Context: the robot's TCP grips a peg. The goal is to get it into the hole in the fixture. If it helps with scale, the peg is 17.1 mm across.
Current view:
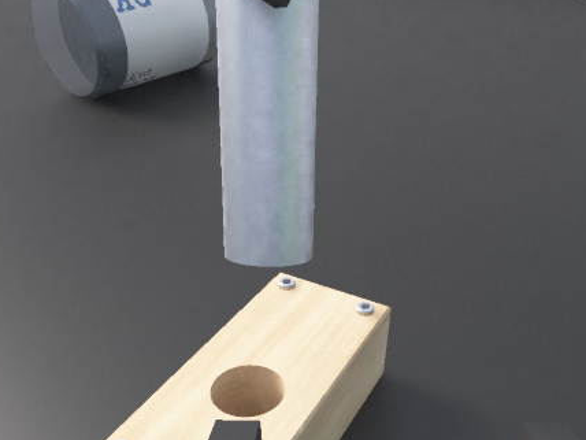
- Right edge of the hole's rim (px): x=285, y=387
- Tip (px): x=268, y=255
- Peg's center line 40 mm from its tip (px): x=267, y=20
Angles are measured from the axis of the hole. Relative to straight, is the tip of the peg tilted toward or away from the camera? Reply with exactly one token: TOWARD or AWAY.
TOWARD
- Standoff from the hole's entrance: 36.4 mm
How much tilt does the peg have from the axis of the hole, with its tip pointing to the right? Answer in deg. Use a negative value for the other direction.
-3
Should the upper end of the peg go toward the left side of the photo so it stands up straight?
Yes
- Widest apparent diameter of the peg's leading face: 88 px
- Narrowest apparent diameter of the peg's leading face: 21 px
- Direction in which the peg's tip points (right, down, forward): [-0.04, 0.92, 0.40]
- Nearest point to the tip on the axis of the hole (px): x=236, y=255
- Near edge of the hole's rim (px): x=248, y=417
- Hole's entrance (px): x=247, y=389
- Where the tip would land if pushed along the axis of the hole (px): x=274, y=389
